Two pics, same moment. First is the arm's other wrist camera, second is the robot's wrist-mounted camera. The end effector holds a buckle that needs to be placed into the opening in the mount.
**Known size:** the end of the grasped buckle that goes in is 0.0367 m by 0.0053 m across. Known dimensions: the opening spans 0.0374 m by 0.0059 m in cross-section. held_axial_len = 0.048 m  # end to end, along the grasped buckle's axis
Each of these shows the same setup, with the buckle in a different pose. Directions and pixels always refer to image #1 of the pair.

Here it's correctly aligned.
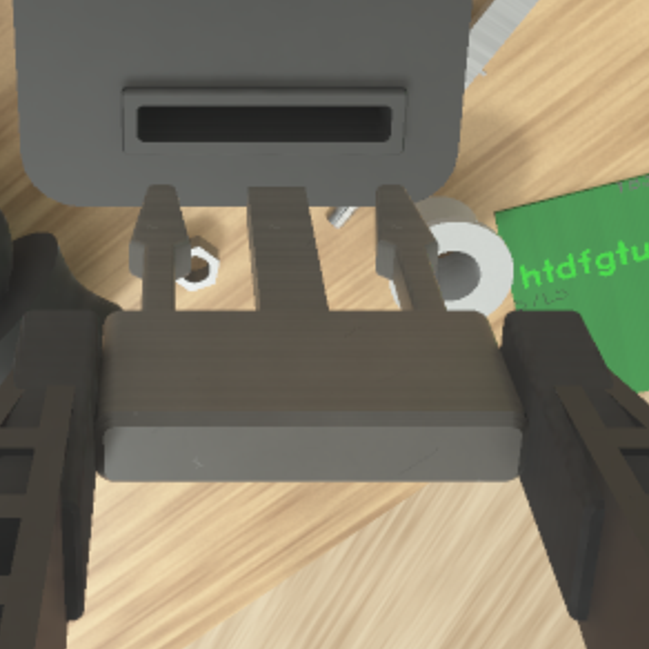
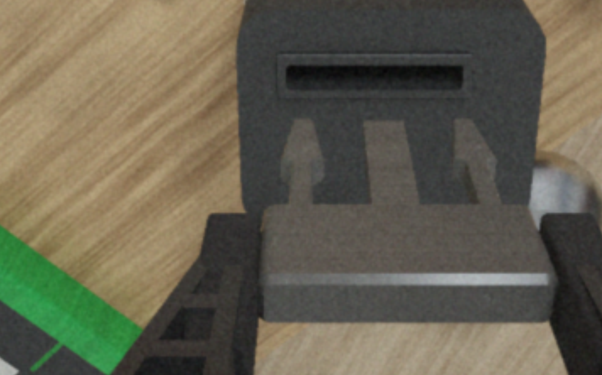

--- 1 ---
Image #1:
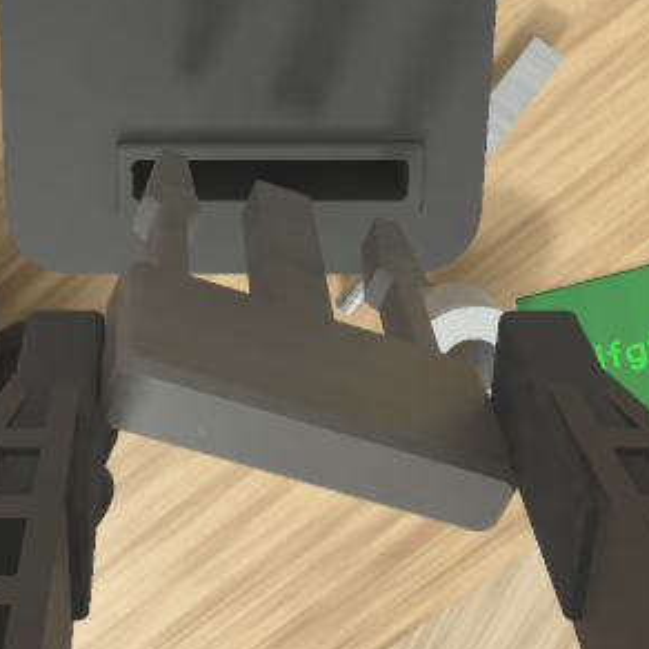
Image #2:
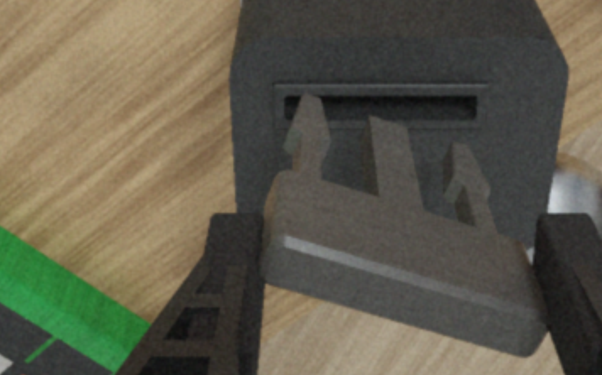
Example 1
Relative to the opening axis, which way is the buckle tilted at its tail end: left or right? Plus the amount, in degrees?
1° left
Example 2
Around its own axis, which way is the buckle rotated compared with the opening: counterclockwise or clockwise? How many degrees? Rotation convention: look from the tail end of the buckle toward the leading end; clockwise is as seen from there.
20° clockwise
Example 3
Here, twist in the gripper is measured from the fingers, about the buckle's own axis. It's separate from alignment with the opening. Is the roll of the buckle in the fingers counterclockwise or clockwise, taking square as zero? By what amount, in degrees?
20° clockwise
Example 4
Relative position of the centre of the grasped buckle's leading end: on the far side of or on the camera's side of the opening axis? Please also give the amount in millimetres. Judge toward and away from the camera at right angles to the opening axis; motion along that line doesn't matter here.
0.1 mm to the camera's side
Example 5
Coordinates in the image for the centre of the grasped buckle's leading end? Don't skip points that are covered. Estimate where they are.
(275, 203)

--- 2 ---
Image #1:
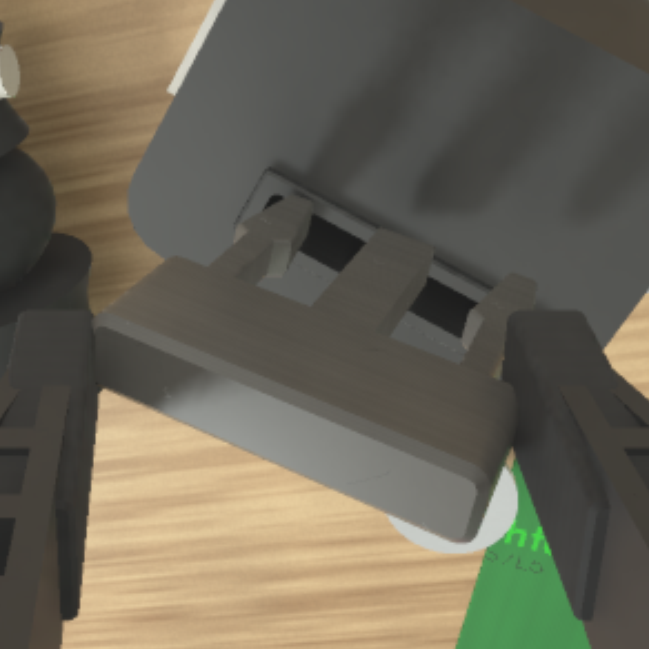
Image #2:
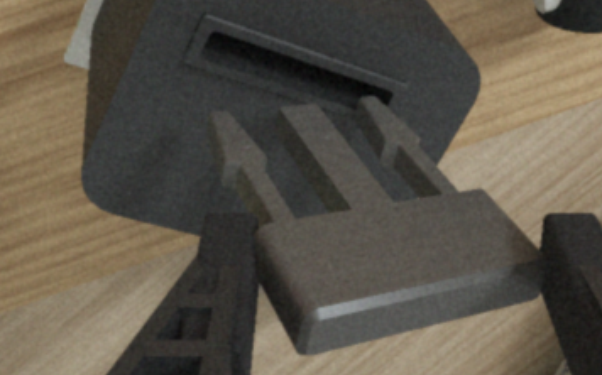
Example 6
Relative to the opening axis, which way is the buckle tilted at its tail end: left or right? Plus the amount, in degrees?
14° left
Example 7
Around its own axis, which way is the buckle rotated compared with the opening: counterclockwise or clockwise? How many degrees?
16° counterclockwise
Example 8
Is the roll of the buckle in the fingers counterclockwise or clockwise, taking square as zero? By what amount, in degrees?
11° clockwise
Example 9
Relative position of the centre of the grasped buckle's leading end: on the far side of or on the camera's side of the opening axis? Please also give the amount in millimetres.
5.7 mm to the camera's side
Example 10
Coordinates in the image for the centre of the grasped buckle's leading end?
(403, 254)

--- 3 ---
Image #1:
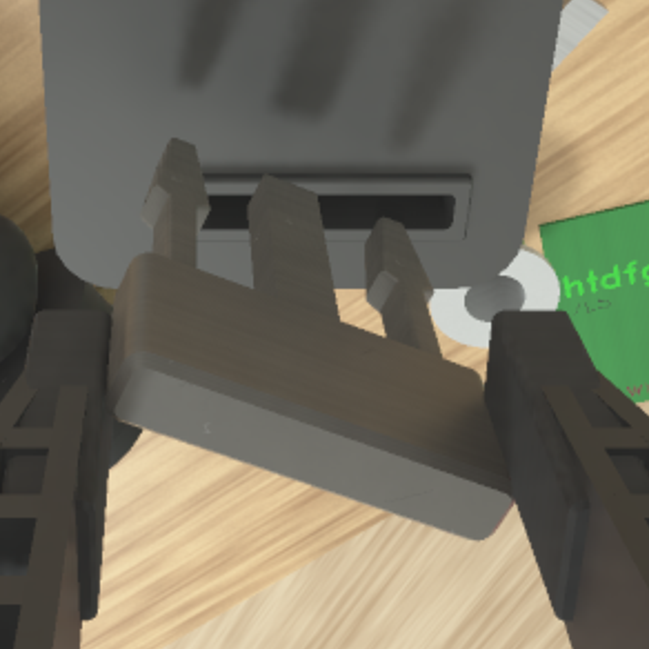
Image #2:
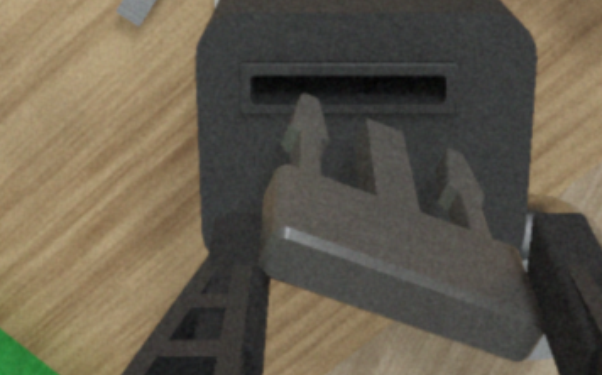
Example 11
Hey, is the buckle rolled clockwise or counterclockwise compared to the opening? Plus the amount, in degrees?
23° clockwise
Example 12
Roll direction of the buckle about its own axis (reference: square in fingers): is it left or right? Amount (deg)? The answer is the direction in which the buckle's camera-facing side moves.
23° right
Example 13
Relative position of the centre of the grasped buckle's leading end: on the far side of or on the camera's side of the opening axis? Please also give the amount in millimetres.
7.6 mm to the camera's side
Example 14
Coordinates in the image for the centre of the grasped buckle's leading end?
(281, 197)
